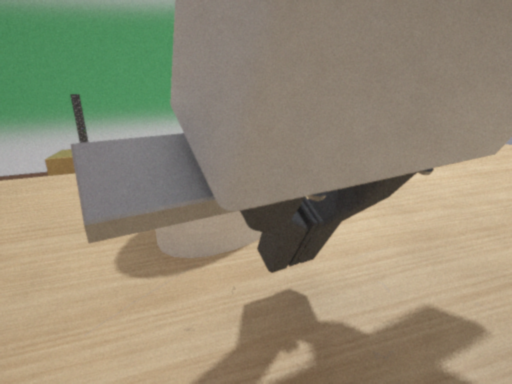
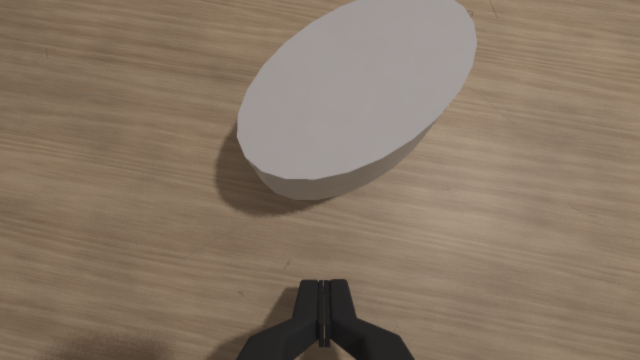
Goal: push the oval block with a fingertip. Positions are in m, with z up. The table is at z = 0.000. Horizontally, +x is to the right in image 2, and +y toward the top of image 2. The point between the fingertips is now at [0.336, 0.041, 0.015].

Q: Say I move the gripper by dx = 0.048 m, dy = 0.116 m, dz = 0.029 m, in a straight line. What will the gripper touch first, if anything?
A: The oval block

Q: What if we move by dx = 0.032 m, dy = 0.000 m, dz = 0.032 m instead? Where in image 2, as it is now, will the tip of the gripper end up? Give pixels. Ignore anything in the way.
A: [423, 297]

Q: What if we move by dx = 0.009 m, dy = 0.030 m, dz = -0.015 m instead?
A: [342, 223]
